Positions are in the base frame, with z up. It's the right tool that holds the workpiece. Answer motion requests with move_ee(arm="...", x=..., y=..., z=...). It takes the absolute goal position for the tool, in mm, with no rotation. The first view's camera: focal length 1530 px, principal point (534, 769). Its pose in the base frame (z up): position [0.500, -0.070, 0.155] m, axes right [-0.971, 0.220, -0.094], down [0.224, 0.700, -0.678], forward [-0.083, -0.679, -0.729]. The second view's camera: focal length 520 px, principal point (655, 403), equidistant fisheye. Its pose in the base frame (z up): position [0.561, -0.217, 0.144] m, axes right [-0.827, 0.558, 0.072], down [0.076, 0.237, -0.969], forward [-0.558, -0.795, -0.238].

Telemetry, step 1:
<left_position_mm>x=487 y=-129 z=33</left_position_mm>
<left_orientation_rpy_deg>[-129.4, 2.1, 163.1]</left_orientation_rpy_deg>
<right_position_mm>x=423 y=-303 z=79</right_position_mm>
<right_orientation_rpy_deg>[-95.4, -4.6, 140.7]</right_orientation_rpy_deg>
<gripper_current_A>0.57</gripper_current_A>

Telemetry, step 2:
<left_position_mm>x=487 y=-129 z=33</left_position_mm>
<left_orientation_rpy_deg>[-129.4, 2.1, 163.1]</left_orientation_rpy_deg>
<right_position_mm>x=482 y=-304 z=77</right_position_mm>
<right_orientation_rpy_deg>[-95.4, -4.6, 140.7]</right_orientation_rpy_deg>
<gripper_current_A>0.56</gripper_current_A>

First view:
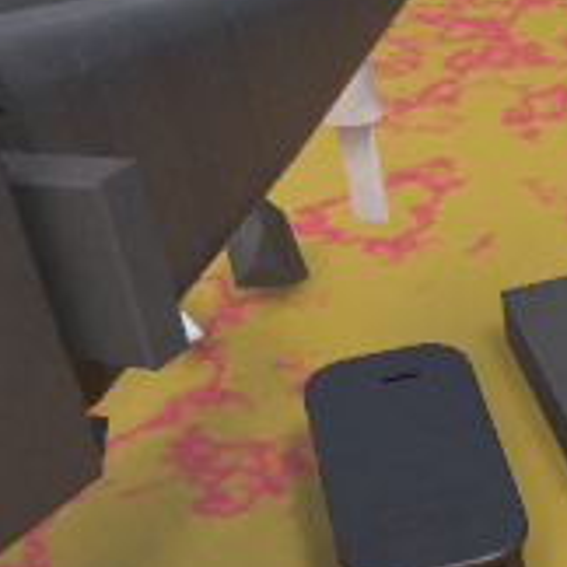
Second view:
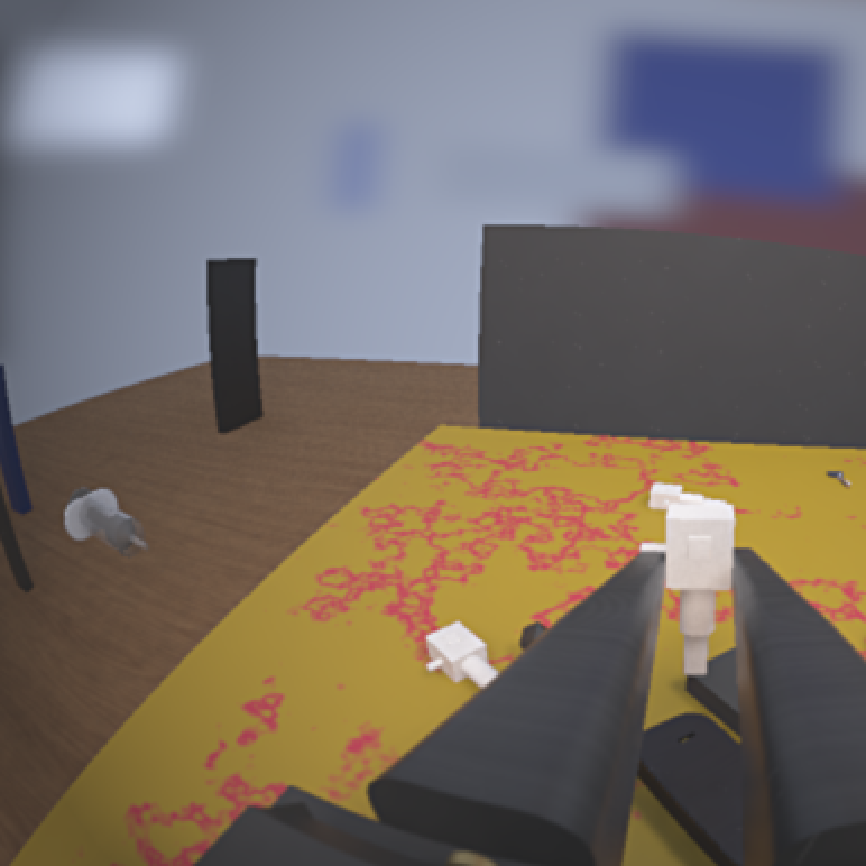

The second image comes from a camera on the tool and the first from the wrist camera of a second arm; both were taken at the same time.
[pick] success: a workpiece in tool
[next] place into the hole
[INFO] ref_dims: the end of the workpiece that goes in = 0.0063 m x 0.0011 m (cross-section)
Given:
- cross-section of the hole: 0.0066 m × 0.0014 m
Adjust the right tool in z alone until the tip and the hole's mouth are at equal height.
move_ee(arm="right", x=482, y=-304, z=49)
